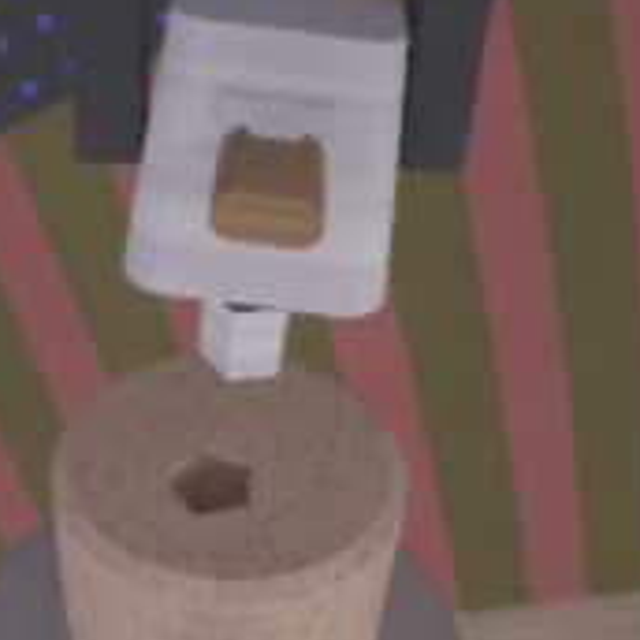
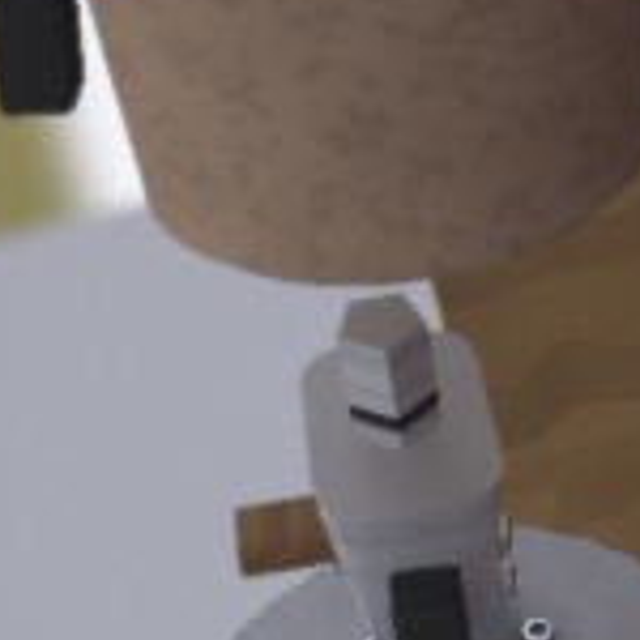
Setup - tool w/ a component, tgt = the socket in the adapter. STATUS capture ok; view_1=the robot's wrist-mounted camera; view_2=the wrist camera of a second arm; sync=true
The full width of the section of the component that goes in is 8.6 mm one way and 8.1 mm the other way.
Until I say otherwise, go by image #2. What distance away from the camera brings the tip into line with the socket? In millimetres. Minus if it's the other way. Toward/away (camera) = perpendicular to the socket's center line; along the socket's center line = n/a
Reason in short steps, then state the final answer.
Image #2: tip at (379, 320), socket at (345, 169)
Image #1: tip at (242, 356), socket at (212, 480)
Let g be the gap along the axis, d the offset away from image #2's camera, and s the offset to the right in image #2
s ≈ 0.5 mm
In image #2 it looks 14.0 mm out along the axis: 0.87 g - 0.49 d = 14.0
In image #1 it looks 2.6 mm across the axis (right is positive): 1.0 d + 0.06 s = 2.6
Solving: g = 17.5 mm, d = 2.6 mm
Answer: -2.6
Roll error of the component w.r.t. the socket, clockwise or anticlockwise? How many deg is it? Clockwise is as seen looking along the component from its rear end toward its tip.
Clockwise, 3°
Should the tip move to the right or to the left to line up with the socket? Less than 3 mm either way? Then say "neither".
neither
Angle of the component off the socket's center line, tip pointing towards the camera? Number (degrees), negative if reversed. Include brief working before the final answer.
Tip at (379, 320)
30 mm back along its center line: (416, 529)
If it were straight, that would be at (418, 543)
The difference has a component of 13.5 px further from the camera
At about 6.78 px/mm, that's 13.5 / 6.78 = 2.0 mm
Its rear end leans asin(2.0 / 30) = 4° that way, so its tip points nearer to the camera
Answer: 4
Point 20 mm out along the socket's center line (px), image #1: (217, 338)
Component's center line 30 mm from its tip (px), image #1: (279, 85)
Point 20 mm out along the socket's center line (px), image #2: (380, 360)
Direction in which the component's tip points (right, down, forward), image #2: [-0.19, -0.66, -0.73]
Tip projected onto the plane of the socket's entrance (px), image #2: (348, 153)
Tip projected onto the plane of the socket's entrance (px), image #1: (235, 479)
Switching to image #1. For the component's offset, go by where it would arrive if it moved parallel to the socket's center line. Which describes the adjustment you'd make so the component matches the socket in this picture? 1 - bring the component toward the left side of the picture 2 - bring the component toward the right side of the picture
1
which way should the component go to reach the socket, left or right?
left
